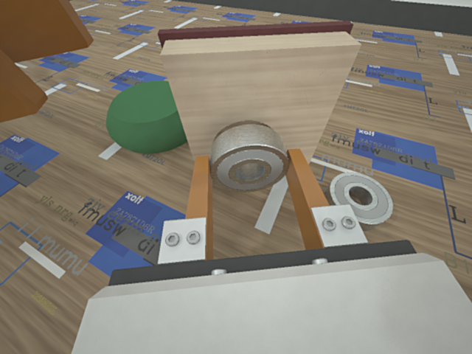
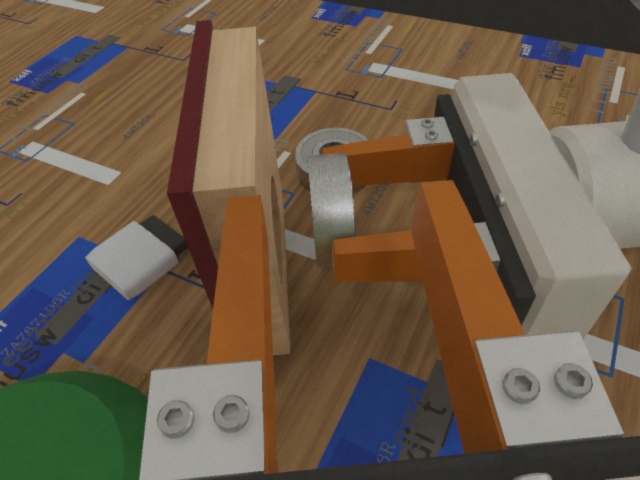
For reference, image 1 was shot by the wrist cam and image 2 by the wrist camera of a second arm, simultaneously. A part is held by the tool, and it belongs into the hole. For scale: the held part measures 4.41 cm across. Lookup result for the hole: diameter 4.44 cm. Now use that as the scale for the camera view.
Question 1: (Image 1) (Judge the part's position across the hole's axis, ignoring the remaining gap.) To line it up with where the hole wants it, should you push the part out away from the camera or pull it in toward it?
Push out

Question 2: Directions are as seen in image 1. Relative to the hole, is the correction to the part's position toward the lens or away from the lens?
Away from the lens

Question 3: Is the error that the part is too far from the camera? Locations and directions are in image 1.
No
